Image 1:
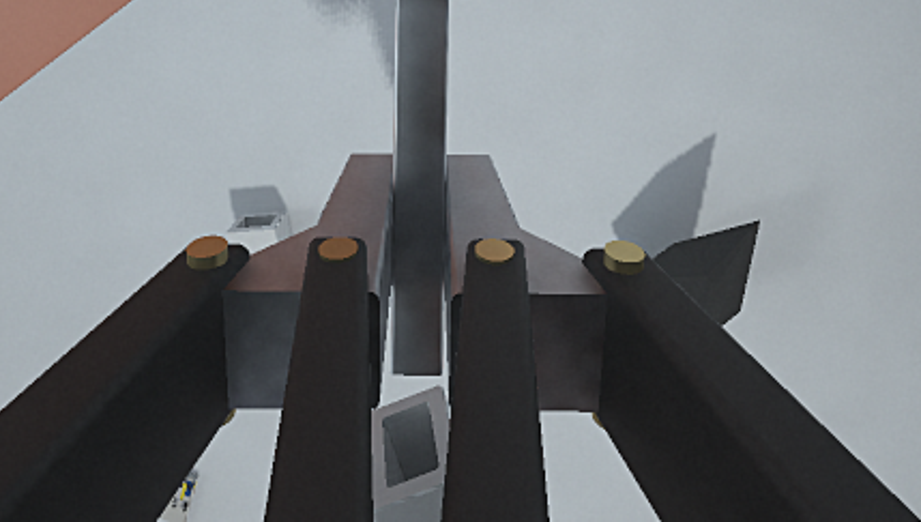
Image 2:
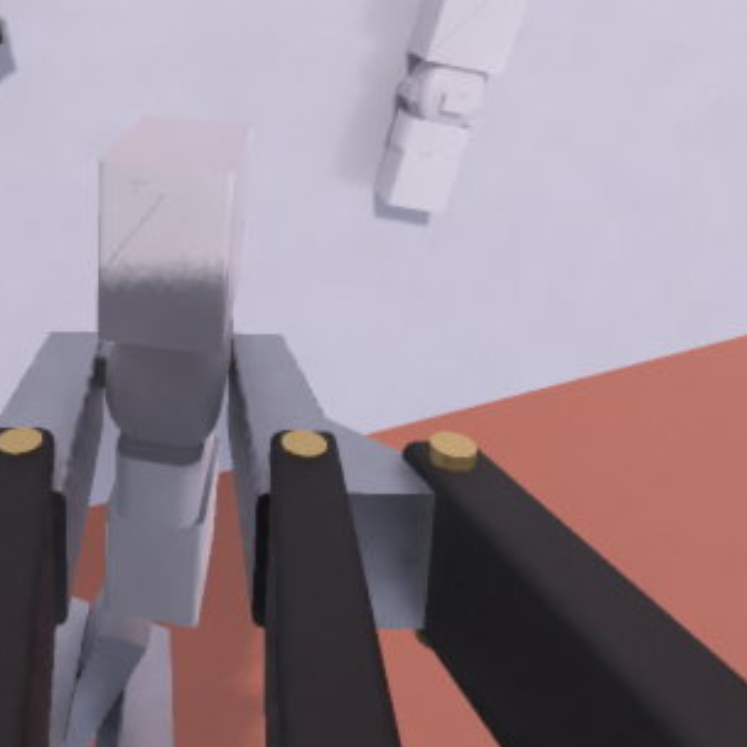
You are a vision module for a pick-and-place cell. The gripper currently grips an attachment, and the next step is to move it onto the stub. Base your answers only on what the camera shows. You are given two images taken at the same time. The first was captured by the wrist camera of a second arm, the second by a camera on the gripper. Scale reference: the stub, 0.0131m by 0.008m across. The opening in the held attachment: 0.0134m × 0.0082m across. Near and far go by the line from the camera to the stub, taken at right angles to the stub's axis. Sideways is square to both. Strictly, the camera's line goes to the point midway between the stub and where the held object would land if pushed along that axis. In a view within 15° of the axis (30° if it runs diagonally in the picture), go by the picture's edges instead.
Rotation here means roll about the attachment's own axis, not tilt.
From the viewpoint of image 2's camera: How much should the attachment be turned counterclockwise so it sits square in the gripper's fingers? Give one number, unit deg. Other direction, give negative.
+10
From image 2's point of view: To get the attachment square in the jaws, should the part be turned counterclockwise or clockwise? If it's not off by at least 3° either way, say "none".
counterclockwise
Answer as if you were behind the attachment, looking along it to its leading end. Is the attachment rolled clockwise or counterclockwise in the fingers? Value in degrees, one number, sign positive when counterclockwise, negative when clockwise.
-10
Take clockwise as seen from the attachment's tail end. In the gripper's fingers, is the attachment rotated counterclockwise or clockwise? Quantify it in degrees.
clockwise, 10°
